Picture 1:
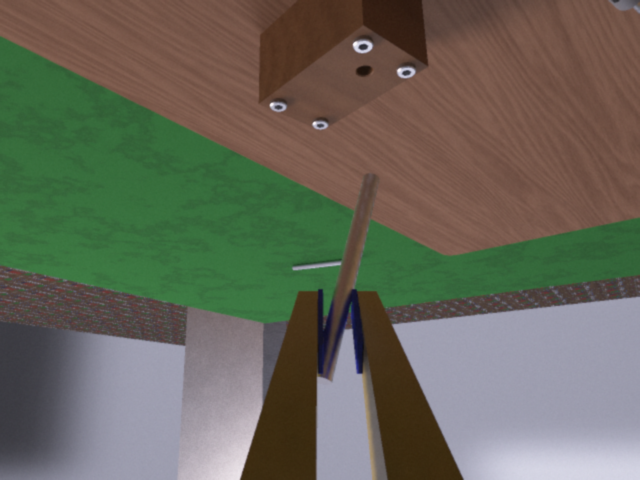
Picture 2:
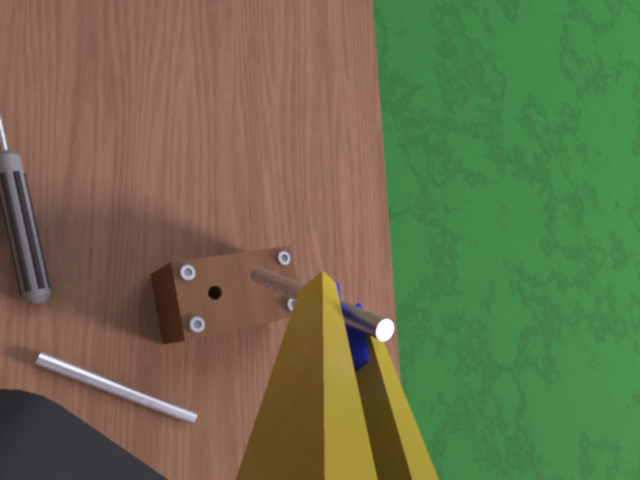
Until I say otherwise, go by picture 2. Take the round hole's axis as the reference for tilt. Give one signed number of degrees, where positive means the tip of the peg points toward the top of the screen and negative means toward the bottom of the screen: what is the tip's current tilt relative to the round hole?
20
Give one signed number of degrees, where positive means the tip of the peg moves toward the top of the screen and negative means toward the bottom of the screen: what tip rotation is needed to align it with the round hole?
-20
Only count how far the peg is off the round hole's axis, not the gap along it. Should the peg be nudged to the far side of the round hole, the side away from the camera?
No
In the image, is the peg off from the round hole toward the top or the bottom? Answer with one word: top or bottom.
top
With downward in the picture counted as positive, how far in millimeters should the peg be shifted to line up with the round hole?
+1.1 mm
